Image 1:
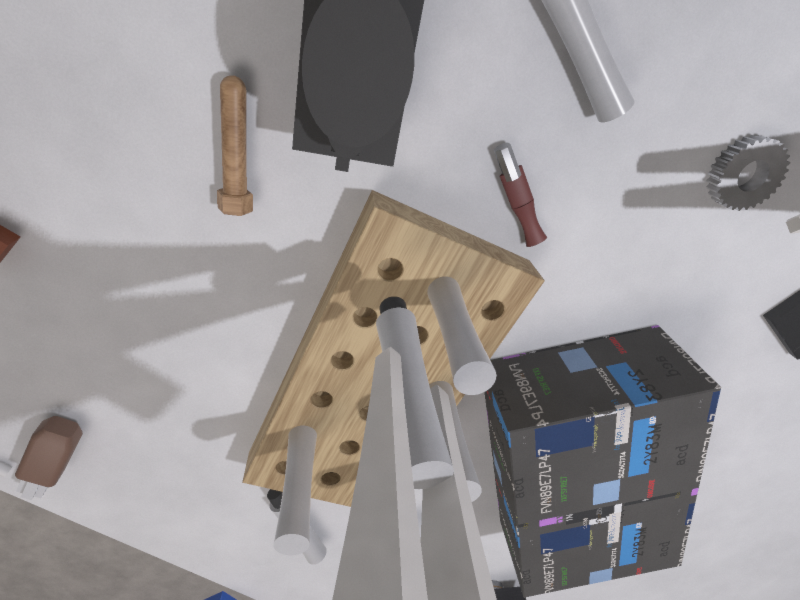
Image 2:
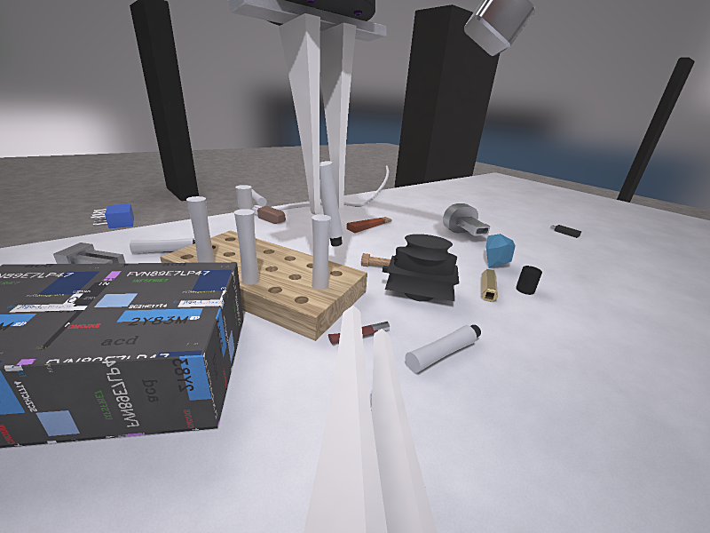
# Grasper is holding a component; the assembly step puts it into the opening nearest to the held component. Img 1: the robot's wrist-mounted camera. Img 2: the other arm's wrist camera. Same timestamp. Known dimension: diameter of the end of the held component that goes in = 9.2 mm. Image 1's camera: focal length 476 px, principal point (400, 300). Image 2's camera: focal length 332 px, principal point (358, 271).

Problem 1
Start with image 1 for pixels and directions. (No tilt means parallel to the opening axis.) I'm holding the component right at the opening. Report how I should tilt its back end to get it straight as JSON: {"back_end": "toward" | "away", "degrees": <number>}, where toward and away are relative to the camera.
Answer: {"back_end": "toward", "degrees": 11}

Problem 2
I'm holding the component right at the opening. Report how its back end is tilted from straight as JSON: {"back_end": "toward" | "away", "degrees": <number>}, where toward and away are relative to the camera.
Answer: {"back_end": "away", "degrees": 11}

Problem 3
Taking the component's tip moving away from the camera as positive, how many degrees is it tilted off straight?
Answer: -11°

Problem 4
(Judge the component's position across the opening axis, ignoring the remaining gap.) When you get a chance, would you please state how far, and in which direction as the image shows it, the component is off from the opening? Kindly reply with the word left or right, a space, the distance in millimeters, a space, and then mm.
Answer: left 1 mm

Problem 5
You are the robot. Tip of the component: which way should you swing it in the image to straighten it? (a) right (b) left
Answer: a

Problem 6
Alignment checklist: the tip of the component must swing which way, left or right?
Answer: right

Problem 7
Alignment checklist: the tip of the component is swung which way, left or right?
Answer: left
